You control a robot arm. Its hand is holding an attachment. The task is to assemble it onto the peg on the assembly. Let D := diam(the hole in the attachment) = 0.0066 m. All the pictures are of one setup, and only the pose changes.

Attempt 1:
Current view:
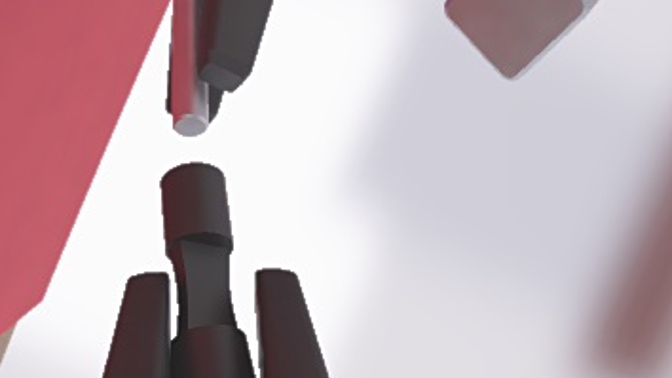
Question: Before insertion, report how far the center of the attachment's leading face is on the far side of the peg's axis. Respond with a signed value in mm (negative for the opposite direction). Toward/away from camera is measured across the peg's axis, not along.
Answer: 1.9
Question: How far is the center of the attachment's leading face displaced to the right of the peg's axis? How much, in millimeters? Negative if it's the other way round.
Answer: 0.2
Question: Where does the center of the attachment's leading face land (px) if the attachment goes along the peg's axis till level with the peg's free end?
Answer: (191, 134)
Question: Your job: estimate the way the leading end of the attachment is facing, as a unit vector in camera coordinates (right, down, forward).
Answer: [-0.08, -0.80, 0.59]

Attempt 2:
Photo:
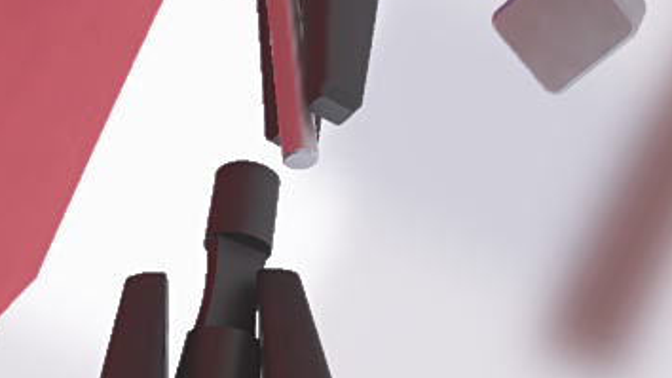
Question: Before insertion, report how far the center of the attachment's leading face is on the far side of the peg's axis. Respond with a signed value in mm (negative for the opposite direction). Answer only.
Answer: -1.7
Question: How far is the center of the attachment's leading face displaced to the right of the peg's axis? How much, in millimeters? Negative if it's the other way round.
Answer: -8.6
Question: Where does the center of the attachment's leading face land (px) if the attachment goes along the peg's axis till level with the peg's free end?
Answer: (246, 160)
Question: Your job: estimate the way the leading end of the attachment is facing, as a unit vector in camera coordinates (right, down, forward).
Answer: [0.16, -0.82, 0.55]

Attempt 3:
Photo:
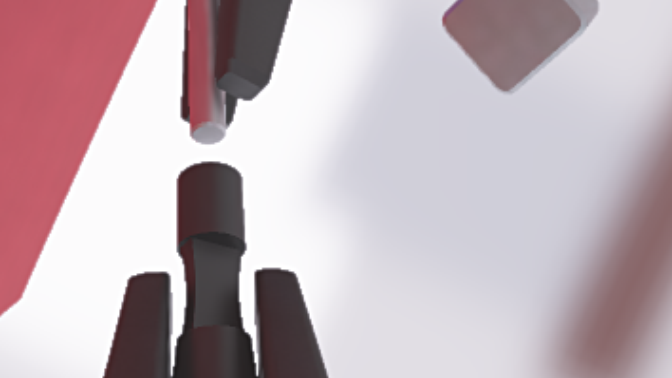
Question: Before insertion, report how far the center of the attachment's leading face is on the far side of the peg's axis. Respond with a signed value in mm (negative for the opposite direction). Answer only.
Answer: 0.0
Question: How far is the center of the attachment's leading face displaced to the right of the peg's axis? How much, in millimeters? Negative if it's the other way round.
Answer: 0.0
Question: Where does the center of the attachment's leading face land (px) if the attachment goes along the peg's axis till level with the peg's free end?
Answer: (208, 135)
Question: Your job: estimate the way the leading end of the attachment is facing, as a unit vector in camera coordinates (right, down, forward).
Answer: [-0.01, -0.81, 0.59]

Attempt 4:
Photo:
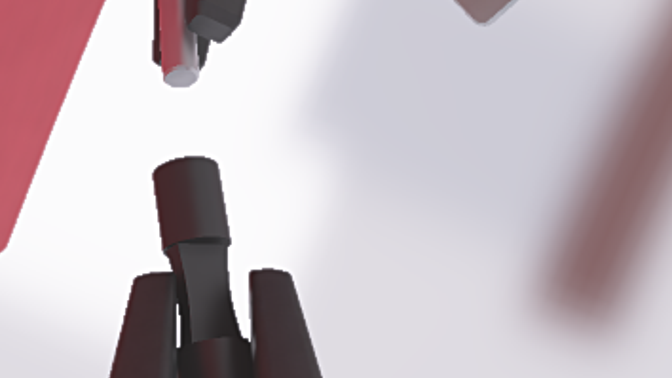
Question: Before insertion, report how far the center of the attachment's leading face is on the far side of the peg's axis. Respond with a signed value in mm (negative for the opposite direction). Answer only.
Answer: 1.6
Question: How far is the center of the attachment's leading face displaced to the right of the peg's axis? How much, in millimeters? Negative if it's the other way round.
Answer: -0.2
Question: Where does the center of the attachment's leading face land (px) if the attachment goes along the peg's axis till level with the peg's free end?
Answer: (180, 85)
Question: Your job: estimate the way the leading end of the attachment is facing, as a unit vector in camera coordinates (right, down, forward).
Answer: [-0.14, -0.91, 0.40]

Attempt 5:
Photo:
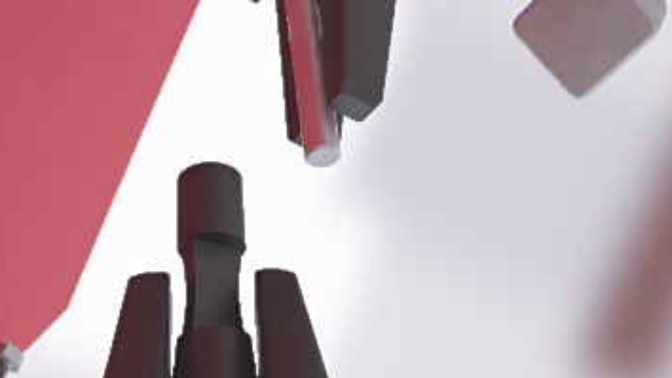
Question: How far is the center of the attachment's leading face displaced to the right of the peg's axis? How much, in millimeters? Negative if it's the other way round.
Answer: -18.3
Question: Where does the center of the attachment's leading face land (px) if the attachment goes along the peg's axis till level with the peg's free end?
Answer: (209, 164)
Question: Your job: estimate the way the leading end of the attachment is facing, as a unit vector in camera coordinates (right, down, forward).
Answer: [-0.01, -0.81, 0.59]

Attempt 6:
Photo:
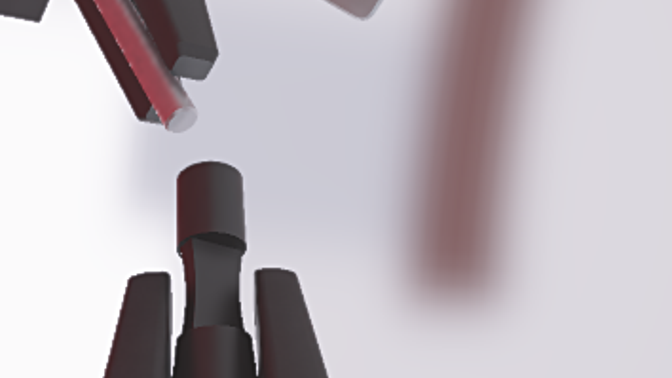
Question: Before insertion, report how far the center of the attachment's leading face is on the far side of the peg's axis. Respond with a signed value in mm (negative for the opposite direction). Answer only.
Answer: 0.8
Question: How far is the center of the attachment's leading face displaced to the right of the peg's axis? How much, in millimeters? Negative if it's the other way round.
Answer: -0.9
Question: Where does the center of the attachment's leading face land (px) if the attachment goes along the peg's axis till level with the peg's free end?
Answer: (179, 127)
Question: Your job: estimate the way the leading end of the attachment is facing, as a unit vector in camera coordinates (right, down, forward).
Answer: [-0.01, -0.81, 0.59]

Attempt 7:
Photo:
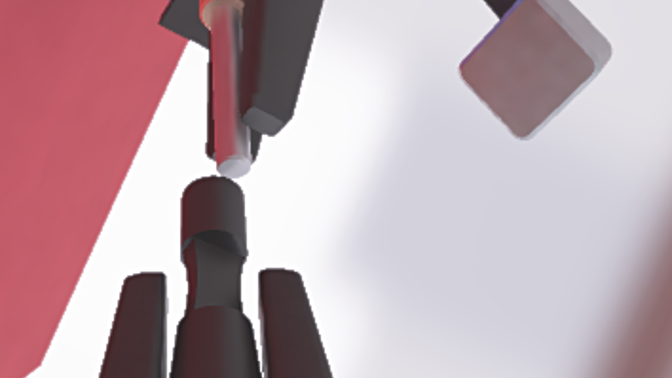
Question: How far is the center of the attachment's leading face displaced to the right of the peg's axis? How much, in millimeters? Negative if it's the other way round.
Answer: -3.6
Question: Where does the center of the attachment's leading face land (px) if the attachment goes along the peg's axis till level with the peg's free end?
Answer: (212, 169)
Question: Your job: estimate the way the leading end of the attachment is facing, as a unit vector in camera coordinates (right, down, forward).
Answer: [0.01, -0.62, 0.78]

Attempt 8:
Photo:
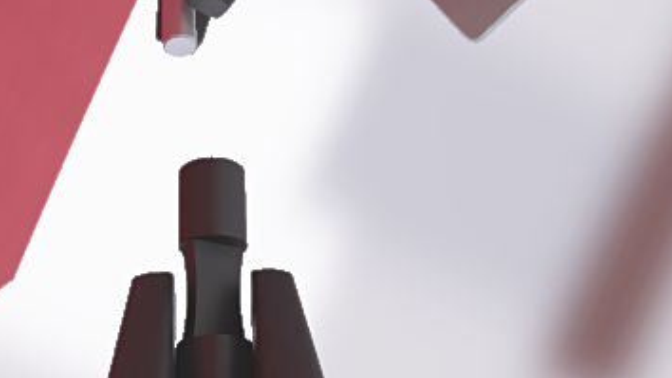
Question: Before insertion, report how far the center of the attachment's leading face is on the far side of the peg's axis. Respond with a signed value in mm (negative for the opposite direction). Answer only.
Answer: -1.1
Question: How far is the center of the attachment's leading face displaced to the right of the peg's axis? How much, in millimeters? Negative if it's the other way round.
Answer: 4.6
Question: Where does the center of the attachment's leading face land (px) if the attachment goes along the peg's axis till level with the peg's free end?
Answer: (205, 42)
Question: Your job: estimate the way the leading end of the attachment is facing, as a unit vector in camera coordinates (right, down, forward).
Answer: [0.00, -0.88, 0.47]
